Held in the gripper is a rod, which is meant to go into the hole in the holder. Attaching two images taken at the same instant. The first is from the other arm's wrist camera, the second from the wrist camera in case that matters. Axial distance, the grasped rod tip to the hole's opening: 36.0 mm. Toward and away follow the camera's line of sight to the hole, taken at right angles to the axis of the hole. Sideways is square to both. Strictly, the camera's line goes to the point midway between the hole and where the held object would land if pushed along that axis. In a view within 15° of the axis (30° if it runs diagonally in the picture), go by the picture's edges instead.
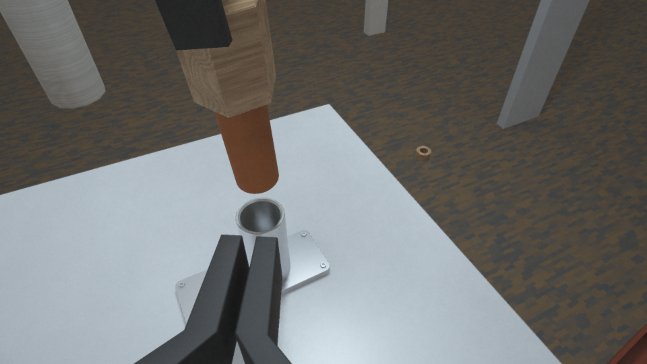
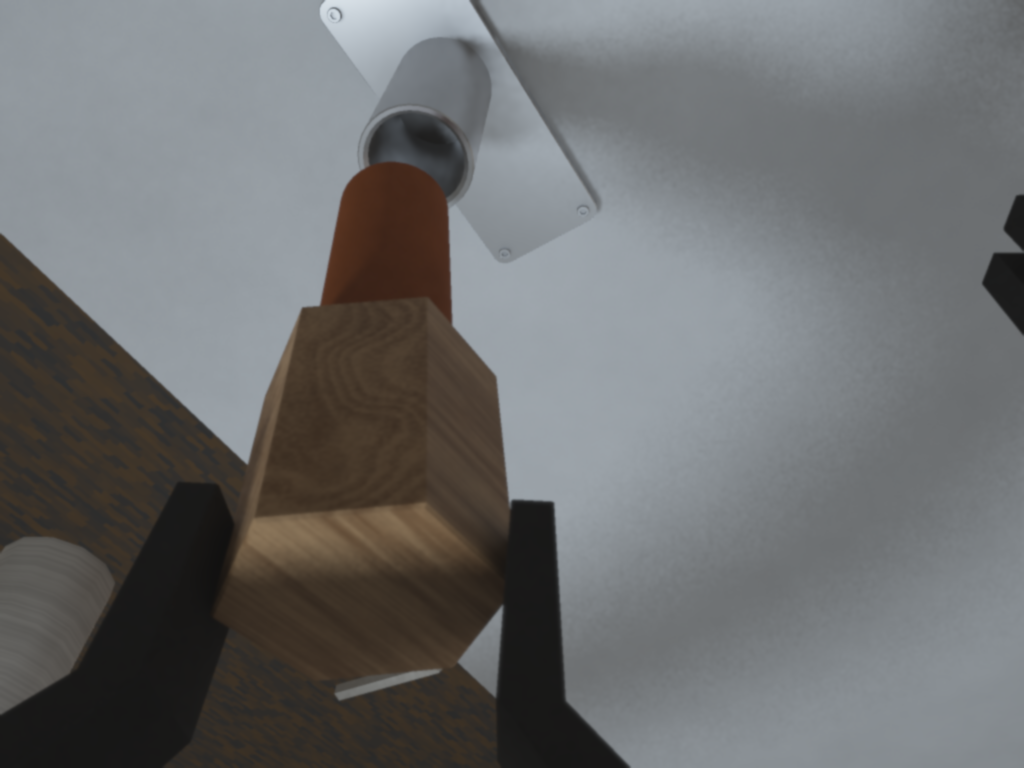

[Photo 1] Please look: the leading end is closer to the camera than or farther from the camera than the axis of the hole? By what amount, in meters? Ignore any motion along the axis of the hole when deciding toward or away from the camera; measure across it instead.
closer, 0.0012 m
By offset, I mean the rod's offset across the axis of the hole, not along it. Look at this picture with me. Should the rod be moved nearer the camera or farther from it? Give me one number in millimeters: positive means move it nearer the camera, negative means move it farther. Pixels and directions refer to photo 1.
-1.2 mm
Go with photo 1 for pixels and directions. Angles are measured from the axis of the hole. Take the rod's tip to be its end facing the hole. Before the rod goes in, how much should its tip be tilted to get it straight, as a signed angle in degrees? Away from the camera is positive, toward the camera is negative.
-7°
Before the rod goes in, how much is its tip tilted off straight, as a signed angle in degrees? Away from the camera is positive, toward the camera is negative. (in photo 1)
+7°
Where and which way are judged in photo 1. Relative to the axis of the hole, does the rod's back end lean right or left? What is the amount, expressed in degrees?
left, 3 degrees
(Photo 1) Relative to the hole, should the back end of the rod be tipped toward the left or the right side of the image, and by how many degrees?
Toward the right side, 3 degrees
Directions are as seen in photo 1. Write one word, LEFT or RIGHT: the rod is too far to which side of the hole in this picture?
RIGHT
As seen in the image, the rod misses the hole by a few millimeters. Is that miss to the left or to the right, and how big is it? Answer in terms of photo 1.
To the right, 2.6 mm
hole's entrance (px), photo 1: (260, 214)
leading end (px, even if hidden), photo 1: (257, 178)
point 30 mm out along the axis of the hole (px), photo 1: (254, 184)
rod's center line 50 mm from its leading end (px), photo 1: (244, 121)
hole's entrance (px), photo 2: (415, 162)
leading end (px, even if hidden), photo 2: (394, 209)
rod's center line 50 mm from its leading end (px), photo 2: (386, 317)
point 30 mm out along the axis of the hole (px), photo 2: (398, 208)
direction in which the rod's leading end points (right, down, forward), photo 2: [-0.08, -0.63, 0.78]
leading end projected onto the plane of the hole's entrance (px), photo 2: (416, 153)
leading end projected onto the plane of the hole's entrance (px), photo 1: (263, 215)
